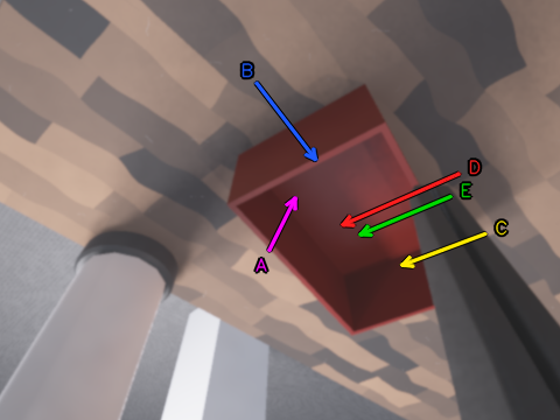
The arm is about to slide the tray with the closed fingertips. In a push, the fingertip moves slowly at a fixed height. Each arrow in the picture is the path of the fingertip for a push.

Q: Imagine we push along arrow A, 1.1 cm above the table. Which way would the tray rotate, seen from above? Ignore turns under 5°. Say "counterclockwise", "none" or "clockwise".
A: clockwise
